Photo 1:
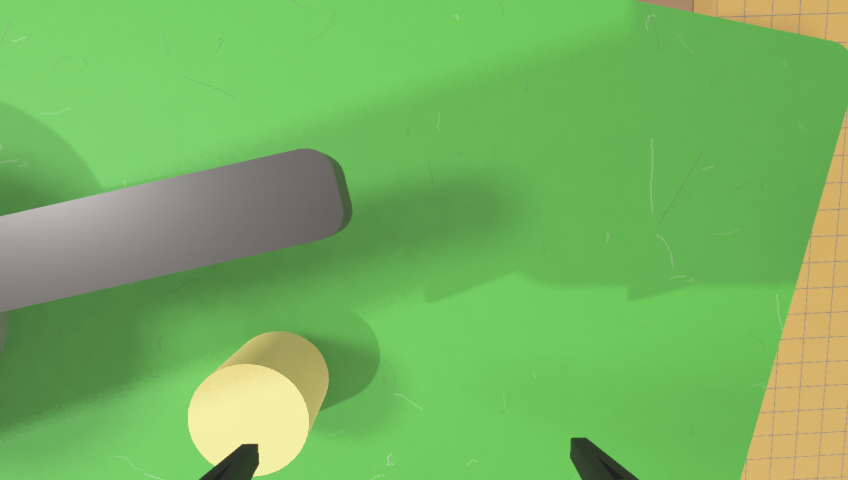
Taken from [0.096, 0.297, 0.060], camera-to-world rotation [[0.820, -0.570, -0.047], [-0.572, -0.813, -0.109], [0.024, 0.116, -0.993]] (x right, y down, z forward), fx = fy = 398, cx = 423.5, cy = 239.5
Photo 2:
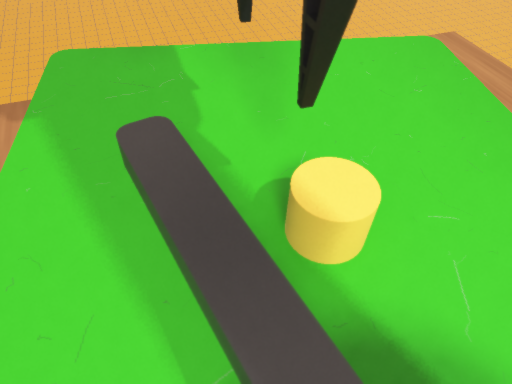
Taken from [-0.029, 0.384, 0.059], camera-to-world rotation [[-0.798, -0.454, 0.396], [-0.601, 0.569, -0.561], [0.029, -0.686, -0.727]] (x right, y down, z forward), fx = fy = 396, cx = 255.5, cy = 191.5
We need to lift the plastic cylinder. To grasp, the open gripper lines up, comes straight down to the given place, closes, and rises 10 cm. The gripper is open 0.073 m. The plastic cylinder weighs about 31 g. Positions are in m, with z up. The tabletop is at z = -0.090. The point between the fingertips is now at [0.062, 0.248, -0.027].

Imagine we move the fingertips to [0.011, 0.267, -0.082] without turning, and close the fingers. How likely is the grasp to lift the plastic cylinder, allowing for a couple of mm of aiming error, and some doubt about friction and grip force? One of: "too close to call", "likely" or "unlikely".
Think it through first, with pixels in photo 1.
Open fingertips: [175, 391] and [372, 388]
Their height above the table: 0.008 m
Way in: clear.
The fingers overlap it by 0.022 m from their tips.
Width at the pads: 0.037 m
Once gripped, the pads press on it head-on.
Weight: about 31 g
Center of mass: [265, 397], 0.001 m horizontally from the middle of where it's gripped
The pads can hold that.
Answer: likely
